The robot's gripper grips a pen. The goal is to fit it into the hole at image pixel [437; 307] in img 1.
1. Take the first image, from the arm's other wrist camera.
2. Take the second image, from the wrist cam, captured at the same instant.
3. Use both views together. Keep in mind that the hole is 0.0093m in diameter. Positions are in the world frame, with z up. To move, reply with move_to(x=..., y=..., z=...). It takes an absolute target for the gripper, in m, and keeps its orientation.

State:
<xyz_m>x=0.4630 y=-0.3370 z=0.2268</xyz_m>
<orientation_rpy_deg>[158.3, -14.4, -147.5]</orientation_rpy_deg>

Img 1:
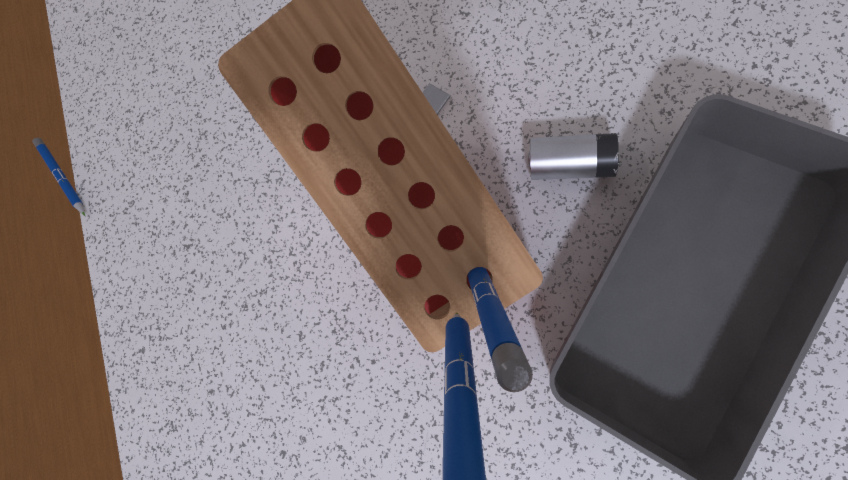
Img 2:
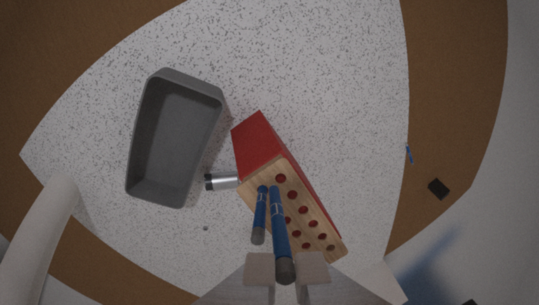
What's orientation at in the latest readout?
[158.3, -14.4, -147.5]
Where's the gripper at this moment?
x=0.4630 y=-0.3370 z=0.2268
